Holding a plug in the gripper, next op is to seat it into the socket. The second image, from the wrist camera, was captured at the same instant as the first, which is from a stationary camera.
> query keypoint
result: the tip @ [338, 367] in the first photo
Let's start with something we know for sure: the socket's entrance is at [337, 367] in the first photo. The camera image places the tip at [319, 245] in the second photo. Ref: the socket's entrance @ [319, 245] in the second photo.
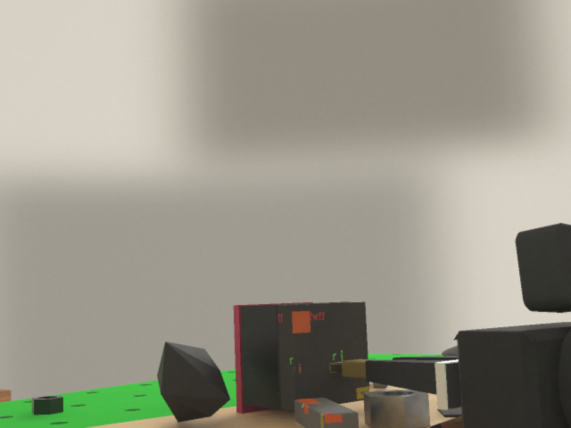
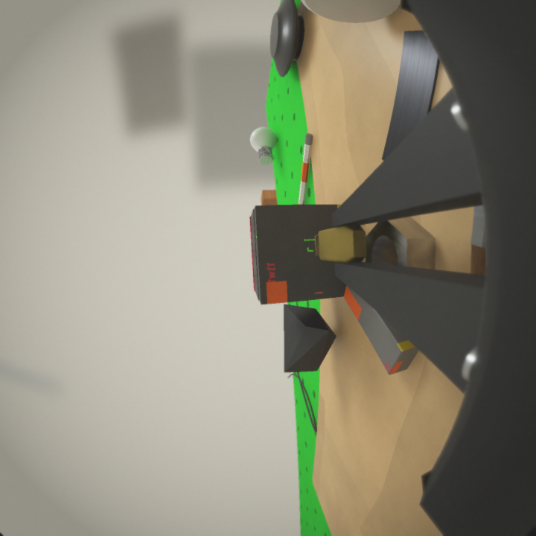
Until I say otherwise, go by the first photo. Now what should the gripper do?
It's lined up and straight, so slide it straight in.
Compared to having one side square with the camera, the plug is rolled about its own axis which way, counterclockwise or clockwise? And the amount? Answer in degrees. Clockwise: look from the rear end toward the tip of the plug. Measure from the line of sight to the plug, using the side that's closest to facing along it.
Counterclockwise, 7°
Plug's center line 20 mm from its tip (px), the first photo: [360, 368]
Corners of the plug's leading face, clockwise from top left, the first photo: [330, 364], [345, 362], [345, 369], [331, 371]
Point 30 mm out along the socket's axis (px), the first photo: [372, 369]
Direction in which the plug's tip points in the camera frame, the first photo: [-0.62, 0.12, 0.78]
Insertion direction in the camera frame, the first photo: [-0.62, 0.12, 0.78]
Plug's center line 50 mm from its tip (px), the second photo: [357, 243]
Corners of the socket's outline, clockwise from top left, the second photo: [315, 235], [322, 235], [323, 255], [316, 255]
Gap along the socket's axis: 0 mm
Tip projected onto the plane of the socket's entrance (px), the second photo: [319, 245]
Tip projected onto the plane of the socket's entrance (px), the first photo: [338, 367]
